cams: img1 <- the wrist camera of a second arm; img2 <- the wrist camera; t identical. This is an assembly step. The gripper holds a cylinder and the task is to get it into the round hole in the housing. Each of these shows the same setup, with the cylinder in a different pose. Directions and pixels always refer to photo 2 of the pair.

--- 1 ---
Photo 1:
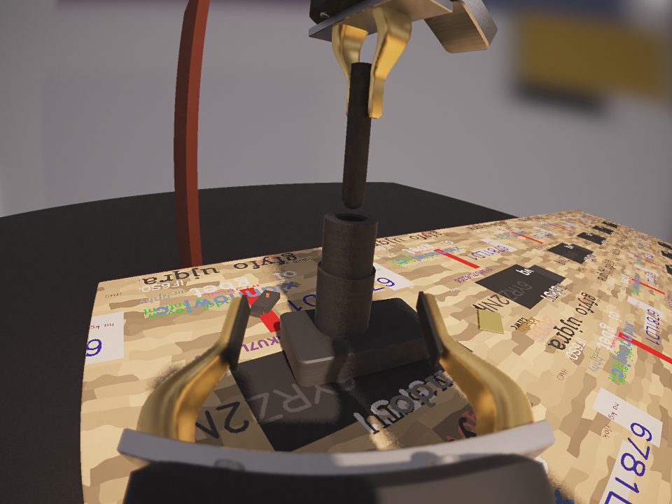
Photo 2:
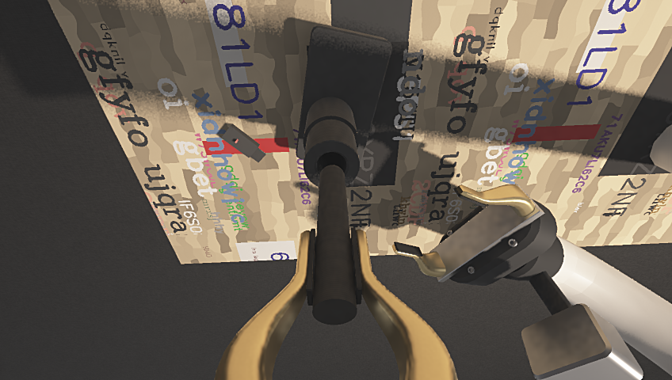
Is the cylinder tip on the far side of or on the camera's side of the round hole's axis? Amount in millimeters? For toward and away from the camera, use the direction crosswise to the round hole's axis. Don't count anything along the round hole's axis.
0 mm

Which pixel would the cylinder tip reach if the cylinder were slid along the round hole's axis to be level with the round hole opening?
x=331, y=166

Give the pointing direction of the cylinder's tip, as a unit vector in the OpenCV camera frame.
[-0.02, -0.56, 0.83]

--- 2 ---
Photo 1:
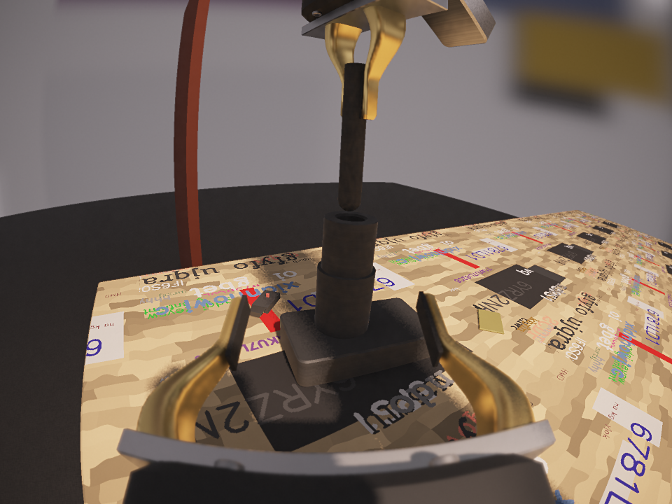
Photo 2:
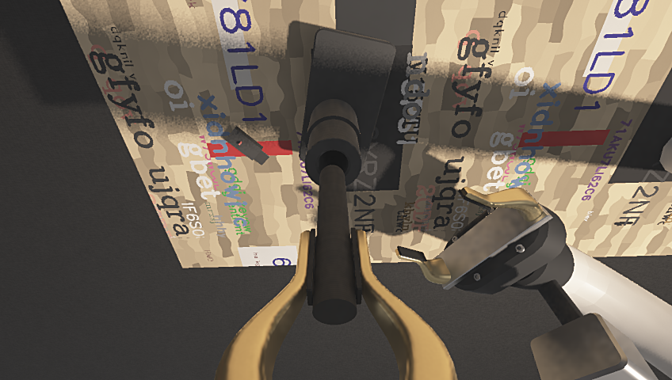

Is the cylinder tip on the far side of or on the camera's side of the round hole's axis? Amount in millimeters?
2 mm to the far side

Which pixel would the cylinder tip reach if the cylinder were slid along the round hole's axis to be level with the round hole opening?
x=332, y=168

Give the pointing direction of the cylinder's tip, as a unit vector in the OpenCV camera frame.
[-0.02, -0.56, 0.83]

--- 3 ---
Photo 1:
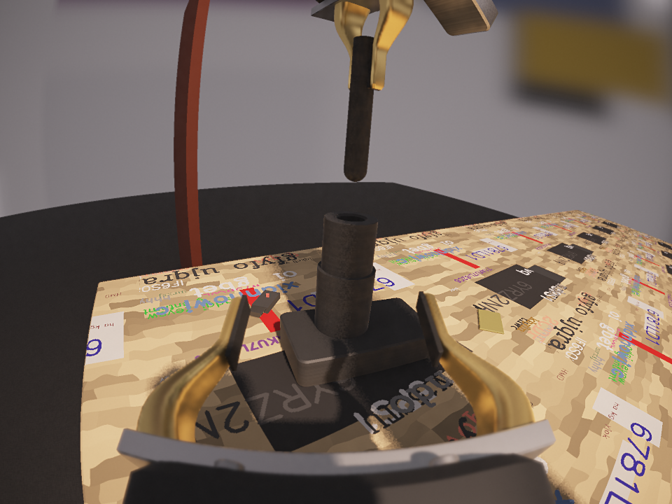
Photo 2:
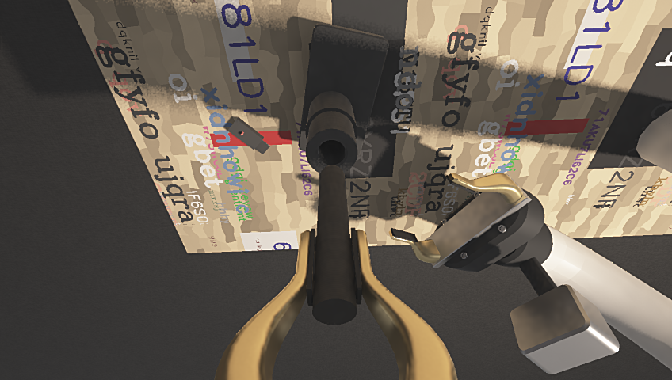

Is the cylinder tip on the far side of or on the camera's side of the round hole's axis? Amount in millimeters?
0 mm

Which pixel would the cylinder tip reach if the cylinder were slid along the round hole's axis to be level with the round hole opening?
x=331, y=153

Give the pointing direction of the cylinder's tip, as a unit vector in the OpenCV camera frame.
[-0.02, -0.56, 0.83]

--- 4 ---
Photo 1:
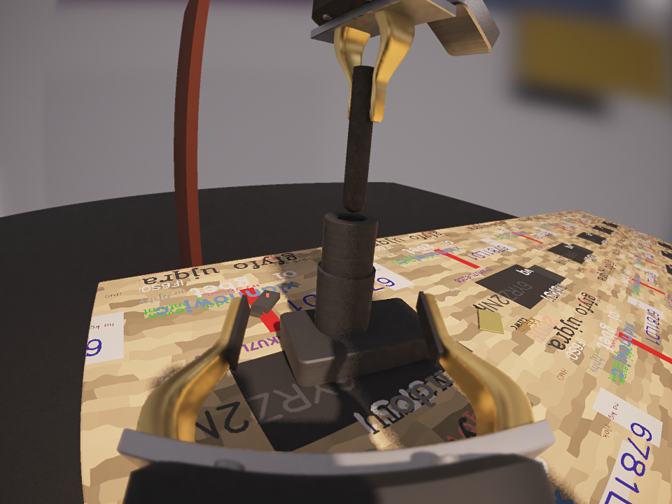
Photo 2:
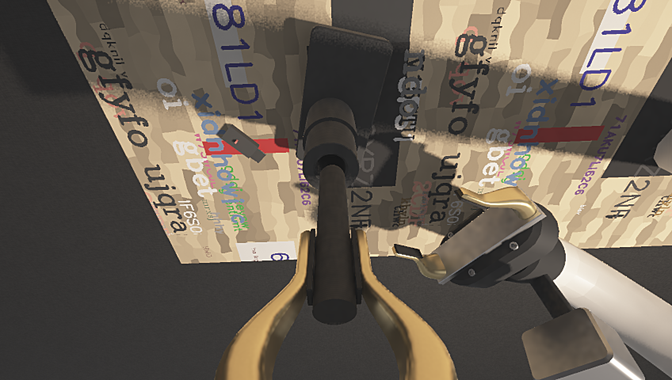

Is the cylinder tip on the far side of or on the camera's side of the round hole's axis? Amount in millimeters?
0 mm

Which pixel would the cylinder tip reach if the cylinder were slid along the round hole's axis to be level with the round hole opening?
x=332, y=168

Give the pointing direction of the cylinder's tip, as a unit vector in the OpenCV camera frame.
[-0.02, -0.56, 0.83]
